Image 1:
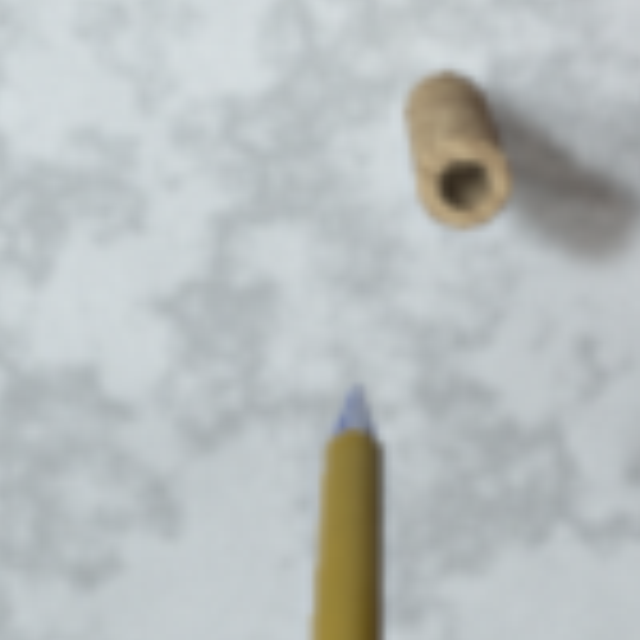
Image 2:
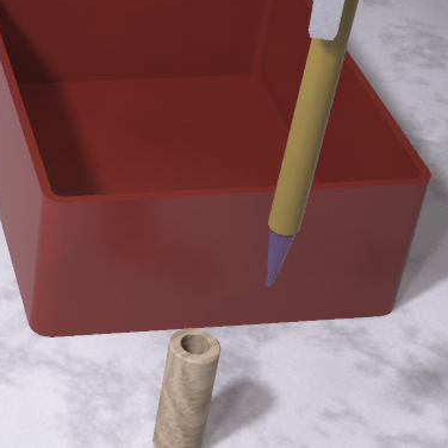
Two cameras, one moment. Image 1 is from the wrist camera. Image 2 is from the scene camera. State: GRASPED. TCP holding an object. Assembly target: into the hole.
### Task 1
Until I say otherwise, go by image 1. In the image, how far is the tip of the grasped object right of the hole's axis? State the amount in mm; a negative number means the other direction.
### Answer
-15.2

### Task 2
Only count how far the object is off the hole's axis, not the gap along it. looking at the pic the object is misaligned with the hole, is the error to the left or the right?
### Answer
to the left

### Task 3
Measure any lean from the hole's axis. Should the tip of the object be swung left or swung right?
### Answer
It should be swung left.

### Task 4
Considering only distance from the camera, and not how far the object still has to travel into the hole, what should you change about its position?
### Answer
Move it closer to the camera

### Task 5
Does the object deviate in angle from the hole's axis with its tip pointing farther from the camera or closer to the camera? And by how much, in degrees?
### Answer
1° closer
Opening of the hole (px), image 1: (464,185)
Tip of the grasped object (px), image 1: (356,388)
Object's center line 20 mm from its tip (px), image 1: (353,474)
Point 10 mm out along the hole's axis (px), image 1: (470,211)
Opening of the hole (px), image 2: (195,344)
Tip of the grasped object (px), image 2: (269,285)
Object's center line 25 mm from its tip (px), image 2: (292,191)
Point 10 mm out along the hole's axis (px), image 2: (201,311)
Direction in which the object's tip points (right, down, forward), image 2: [-0.03, 0.80, 0.60]
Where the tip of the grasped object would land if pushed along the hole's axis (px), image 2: (244,397)
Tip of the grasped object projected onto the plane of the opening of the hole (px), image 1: (350,282)
